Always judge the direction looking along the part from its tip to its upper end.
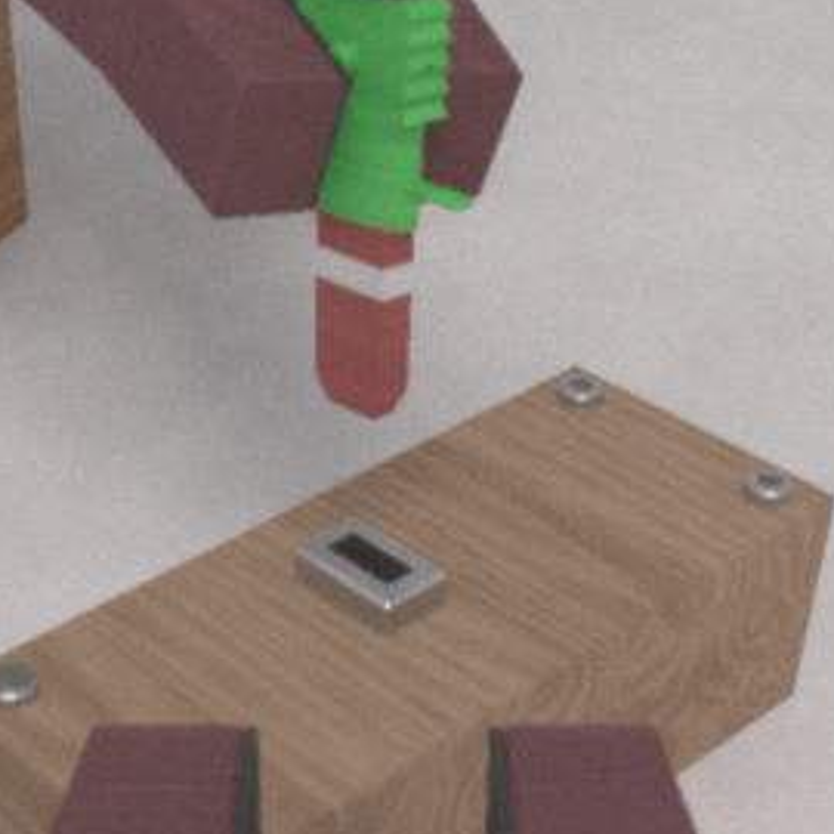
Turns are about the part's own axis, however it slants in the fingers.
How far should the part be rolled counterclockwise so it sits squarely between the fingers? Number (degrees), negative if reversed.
+13.1
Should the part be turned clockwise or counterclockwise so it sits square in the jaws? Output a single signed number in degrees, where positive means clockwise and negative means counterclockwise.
-13.1
